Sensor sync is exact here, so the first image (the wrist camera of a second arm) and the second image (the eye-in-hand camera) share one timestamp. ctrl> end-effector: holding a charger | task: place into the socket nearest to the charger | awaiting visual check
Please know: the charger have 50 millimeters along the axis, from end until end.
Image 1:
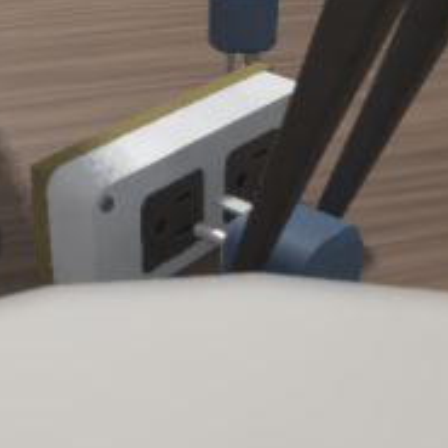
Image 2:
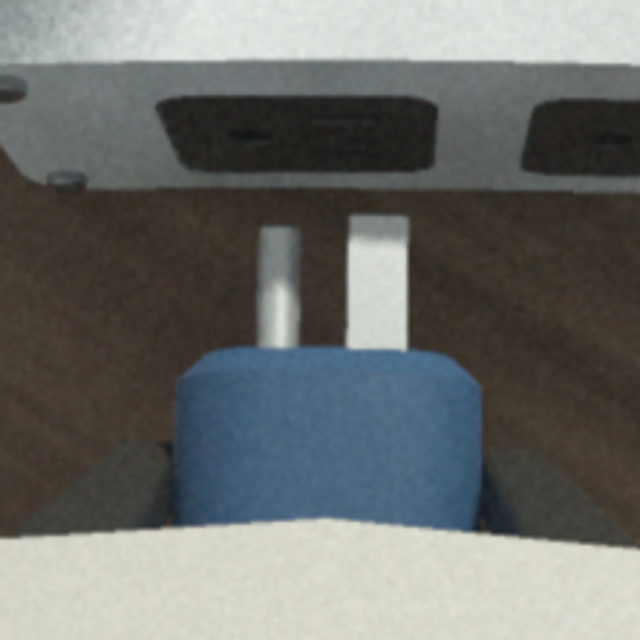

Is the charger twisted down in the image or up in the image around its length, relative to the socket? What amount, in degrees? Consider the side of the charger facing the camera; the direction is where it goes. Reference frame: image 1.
3 degrees up
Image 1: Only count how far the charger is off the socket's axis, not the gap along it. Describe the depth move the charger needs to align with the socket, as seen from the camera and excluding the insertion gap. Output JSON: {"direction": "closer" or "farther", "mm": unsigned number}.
{"direction": "closer", "mm": 1.7}
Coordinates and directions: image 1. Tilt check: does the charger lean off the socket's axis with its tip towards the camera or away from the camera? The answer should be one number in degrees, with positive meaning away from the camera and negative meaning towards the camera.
0
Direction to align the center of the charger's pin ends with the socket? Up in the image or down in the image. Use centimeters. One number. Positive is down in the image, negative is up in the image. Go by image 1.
0.41
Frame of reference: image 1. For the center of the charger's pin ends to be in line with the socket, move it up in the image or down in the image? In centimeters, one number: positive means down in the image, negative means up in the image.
0.41
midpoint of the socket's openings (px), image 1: (173, 220)
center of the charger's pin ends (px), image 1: (209, 222)
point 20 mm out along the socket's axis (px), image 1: (221, 242)
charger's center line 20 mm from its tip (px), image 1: (258, 244)
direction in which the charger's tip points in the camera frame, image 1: [-0.80, -0.33, 0.50]
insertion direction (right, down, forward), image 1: [-0.80, -0.34, 0.50]
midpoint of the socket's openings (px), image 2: (301, 137)
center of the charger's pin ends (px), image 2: (331, 229)
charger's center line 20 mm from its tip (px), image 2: (328, 402)
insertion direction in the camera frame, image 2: [0.02, -0.99, 0.14]
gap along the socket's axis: 1.18 cm
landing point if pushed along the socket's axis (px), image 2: (333, 131)
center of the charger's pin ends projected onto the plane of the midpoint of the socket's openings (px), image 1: (181, 210)
